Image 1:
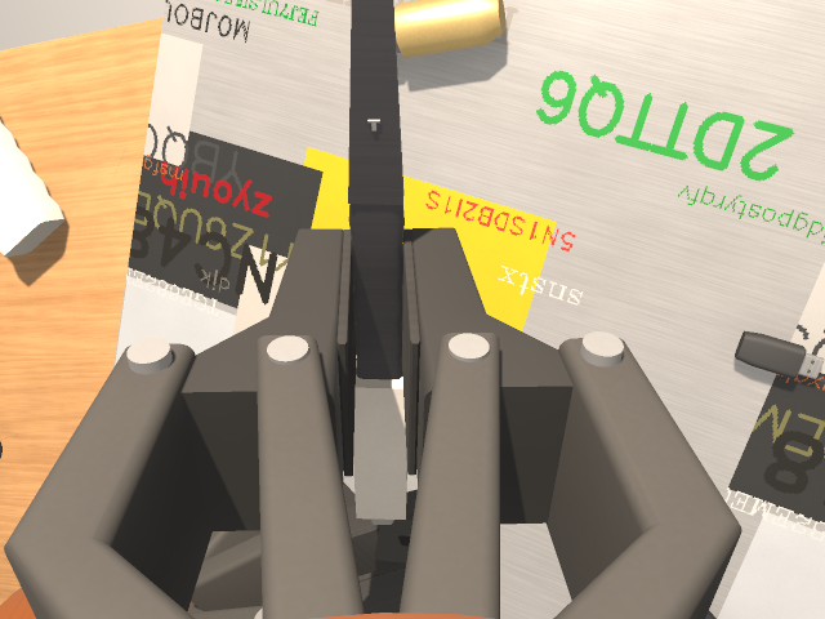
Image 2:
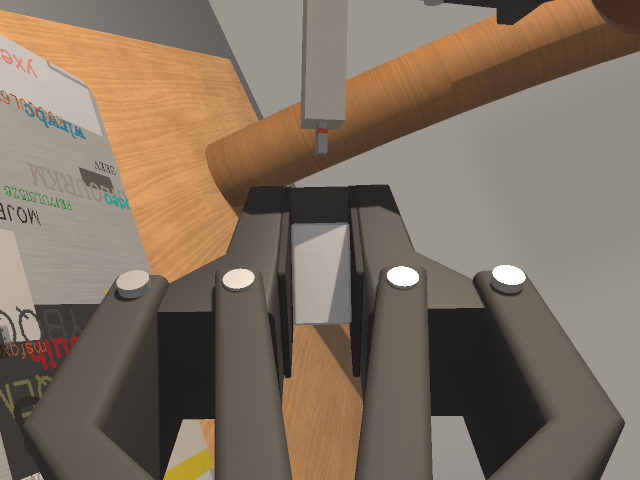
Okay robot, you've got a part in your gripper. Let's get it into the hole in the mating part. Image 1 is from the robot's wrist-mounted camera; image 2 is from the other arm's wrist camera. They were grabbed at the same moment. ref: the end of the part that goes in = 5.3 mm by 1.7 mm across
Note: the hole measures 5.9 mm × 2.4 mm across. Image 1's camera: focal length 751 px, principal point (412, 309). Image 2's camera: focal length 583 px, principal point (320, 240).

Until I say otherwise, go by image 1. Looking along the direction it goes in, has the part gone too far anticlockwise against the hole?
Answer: Yes

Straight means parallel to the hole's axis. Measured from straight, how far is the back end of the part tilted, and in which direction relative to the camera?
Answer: 3°, toward the camera

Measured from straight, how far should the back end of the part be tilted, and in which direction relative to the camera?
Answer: 3°, away from the camera

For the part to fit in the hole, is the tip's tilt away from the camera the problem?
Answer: Yes

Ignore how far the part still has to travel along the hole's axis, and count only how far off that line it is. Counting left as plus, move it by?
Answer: -6.0 mm

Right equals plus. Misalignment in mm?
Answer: -6.0 mm
